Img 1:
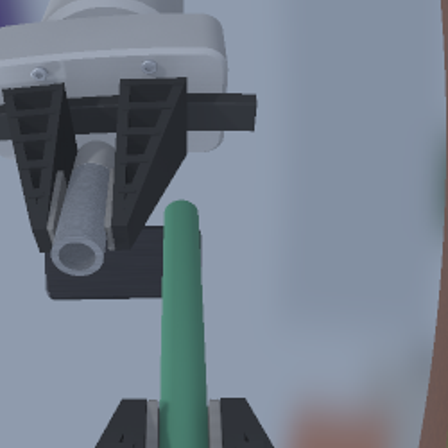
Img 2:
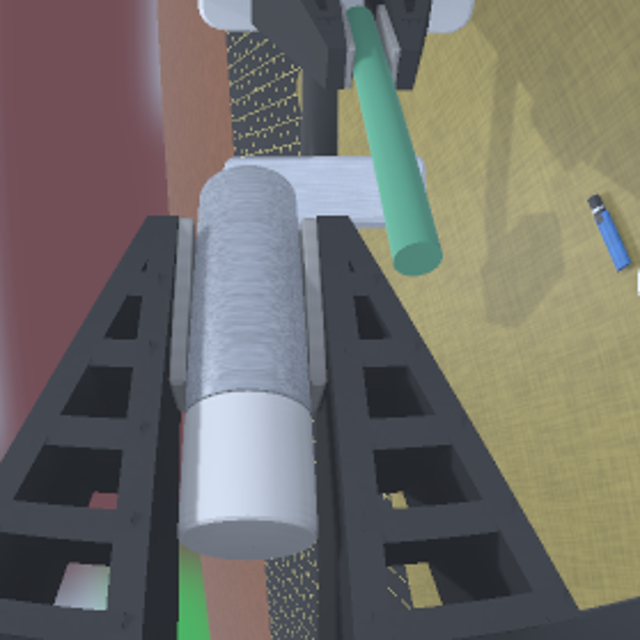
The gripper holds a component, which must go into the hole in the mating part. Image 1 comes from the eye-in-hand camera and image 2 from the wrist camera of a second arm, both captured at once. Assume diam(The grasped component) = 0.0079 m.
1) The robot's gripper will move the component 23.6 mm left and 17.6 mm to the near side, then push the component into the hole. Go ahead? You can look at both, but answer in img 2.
Yes. It's already straight, so go ahead.
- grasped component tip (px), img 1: [181, 213]
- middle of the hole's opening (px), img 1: [77, 256]
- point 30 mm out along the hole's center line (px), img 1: [59, 350]
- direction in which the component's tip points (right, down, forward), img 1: [0.00, -0.78, 0.62]
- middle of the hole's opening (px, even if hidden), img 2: [247, 202]
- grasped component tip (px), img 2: [418, 259]
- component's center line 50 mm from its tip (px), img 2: [374, 82]
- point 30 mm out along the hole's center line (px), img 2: [247, 81]
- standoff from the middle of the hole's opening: 0.5 mm
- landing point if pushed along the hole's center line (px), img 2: [418, 262]
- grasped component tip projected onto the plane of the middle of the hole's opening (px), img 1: [181, 212]
